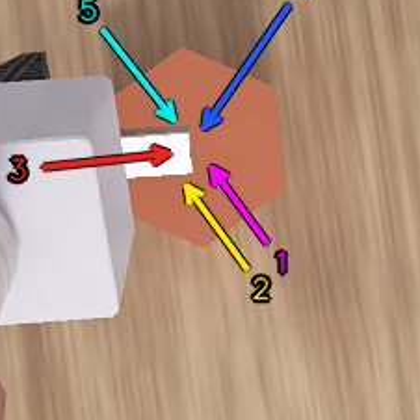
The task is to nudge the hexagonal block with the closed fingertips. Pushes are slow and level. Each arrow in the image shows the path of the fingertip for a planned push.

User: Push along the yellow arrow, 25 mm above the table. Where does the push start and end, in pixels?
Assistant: From [246, 267] to [186, 186]

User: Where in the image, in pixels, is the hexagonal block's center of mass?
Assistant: [196, 148]

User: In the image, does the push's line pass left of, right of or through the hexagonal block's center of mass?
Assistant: Left of it

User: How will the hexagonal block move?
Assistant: It slides, and turns clockwise by about 20° (seen from above).
